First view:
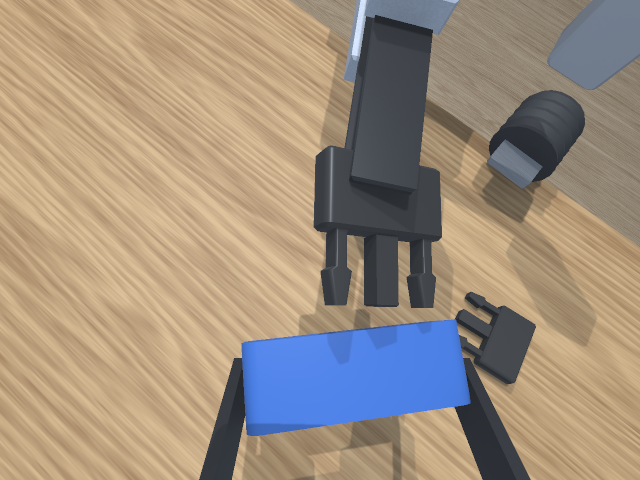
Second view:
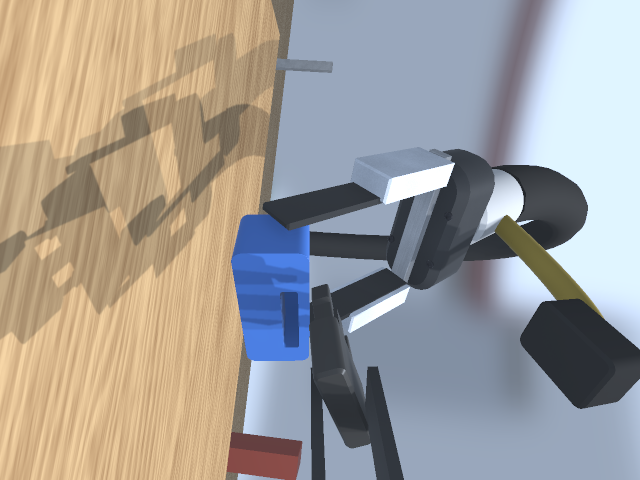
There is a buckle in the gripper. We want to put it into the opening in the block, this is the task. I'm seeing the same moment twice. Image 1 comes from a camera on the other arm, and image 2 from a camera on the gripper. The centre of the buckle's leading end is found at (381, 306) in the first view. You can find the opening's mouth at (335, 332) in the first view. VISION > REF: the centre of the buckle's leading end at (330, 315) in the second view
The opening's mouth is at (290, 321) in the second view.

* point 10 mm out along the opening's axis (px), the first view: (331, 300)
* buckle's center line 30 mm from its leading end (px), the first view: (380, 201)
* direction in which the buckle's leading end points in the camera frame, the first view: [-0.02, 0.98, -0.18]
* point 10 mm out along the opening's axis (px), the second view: (289, 341)
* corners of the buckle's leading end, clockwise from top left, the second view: (310, 288), (327, 283), (349, 340), (334, 344)
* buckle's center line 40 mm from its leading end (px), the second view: (345, 408)
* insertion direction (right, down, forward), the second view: [-0.02, -0.63, 0.78]
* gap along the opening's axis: 6 mm
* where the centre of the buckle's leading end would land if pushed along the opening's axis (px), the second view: (330, 304)
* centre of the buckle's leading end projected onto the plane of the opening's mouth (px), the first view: (384, 328)

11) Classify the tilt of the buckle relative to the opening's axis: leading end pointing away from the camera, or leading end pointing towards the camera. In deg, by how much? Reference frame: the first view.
away, 2°

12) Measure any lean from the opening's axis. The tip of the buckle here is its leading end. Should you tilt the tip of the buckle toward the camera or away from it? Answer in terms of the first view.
toward

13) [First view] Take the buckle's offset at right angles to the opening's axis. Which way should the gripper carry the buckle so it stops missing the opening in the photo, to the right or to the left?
It should carry it to the left.

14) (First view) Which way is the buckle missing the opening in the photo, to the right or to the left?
It's missing it to the right.

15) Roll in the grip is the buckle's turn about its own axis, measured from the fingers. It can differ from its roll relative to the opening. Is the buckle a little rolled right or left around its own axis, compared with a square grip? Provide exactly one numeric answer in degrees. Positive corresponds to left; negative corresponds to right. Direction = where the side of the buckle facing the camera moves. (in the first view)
-17

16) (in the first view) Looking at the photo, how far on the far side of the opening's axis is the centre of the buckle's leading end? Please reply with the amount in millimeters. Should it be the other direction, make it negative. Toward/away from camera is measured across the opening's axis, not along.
-14

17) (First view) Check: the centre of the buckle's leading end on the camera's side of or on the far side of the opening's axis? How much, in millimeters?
camera's side, 14 mm

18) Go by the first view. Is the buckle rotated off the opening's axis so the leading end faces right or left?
left

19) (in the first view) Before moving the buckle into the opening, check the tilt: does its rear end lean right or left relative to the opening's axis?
right

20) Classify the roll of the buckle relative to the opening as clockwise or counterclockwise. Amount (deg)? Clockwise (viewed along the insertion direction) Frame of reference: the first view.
counterclockwise, 18°

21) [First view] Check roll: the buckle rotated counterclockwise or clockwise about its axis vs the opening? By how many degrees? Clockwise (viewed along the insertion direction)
counterclockwise, 18°

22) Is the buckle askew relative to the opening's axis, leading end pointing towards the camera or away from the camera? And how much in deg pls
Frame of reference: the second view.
away, 7°
